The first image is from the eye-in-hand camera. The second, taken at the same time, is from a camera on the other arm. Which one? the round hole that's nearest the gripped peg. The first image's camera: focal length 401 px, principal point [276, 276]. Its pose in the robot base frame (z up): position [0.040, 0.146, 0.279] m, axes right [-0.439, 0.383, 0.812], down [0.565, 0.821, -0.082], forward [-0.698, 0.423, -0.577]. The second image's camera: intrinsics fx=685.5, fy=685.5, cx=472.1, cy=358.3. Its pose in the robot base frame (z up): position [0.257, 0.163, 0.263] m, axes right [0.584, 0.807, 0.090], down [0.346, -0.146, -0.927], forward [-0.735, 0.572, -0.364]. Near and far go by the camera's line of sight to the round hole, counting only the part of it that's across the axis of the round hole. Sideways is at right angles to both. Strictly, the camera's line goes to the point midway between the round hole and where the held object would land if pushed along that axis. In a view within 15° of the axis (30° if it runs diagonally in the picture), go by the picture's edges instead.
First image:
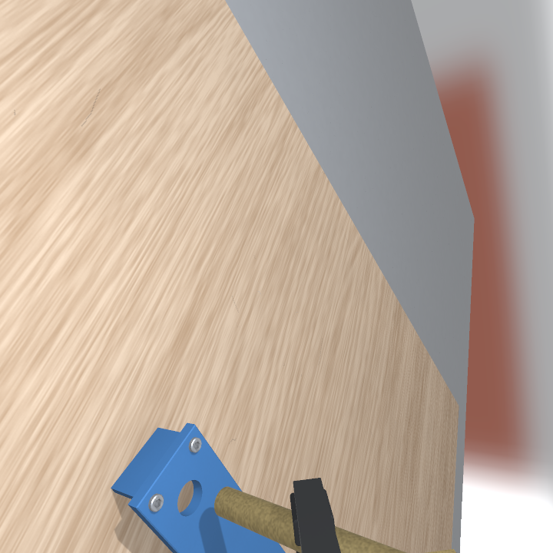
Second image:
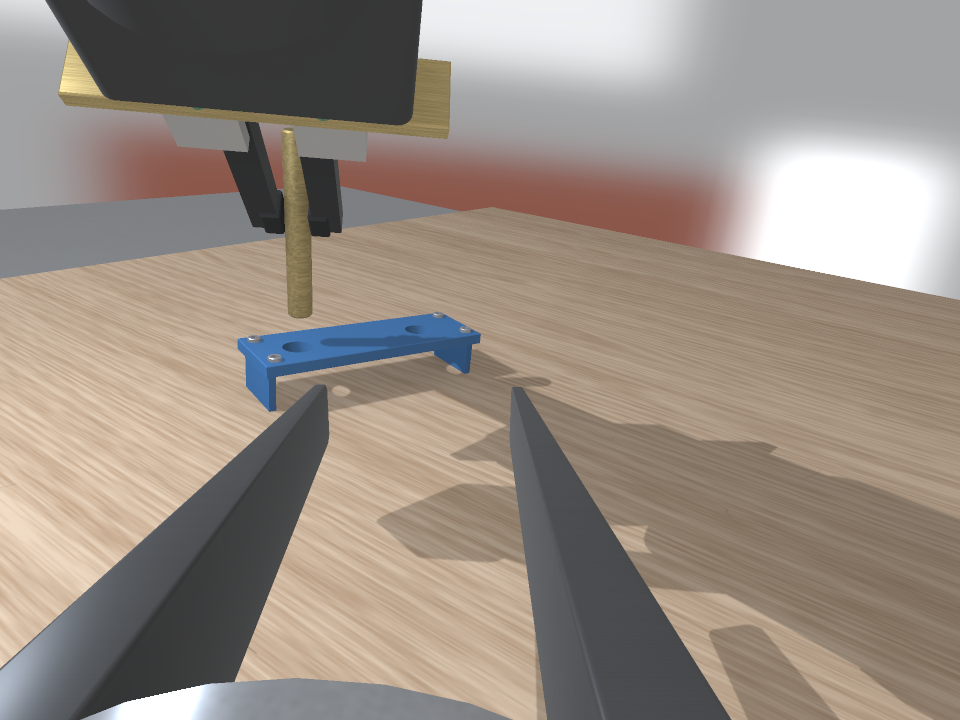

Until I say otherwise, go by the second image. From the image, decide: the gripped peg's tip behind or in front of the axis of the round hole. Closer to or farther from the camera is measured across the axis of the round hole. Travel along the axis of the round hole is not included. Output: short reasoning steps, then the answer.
The second image: tip at [300, 314], round hole at [297, 346]
The first image: tip at [223, 500], round hole at [190, 497]
Let g be the gap along the axis, d the offset away from the second image's camera, and s the offset to the right in the second image
s ≈ 1.1 mm
In the second image it looks 14.0 mm out along the axis: 0.93 g + 0.36 d = 14.0
In the first image it looks -2.6 mm across the axis (down is positive): -0.73 d + 0.68 s = -2.6
Solving: g = 13.3 mm, d = 4.6 mm
Final answer: Behind

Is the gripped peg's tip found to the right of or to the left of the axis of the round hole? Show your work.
Tip at [300, 314], round hole at [297, 346]
Gap along the axis ≈ 13.3 mm
Pushed straight in, it lands at [300, 343]
Its miss has a component of 2.7 px to the right
Scale that way ≈ 2.37 px/mm
Offset = 2.7 / 2.37 = 1.1 mm
Final answer: Right

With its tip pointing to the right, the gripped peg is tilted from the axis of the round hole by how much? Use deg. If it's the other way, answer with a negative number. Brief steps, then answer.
Tip at [300, 314]
50 mm back along its center line: [297, 199]
If it were straight, that would be at [300, 197]
The difference has a component of 3.0 px to the left
At about 2.57 px/mm, that's 3.0 / 2.57 = 1.2 mm
Its back end leans asin(1.2 / 50) = 1° that way, so its tip points to the right
Final answer: 1

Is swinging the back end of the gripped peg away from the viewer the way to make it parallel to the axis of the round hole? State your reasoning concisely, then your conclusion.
If it were straight, the gripped peg would be seen about 72° from end-on
It's seen about 67° from end-on
Its back end leans 72 - 67 = 5° toward the viewer, so its tip points away from the viewer
Final answer: Yes
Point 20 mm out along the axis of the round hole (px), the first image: [227, 510]
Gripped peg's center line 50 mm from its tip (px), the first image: [333, 546]
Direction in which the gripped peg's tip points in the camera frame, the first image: [-0.76, 0.09, 0.65]
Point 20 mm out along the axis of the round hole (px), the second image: [297, 302]
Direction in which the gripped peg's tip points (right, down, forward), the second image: [-0.09, 0.89, 0.44]
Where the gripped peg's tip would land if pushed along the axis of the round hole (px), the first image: [199, 492]

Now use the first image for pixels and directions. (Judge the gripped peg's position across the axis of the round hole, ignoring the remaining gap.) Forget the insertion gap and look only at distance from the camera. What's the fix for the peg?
Move it toward the camera.

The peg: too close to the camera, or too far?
Too far
